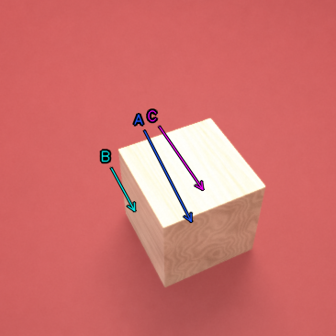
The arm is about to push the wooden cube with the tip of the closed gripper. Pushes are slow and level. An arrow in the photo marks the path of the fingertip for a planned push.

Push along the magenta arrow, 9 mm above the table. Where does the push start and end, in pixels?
From (159, 126) to (202, 189)

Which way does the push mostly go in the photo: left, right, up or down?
down

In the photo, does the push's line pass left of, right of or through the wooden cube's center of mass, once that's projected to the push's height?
Right of it

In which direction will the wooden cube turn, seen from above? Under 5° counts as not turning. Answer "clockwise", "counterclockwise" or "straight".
clockwise
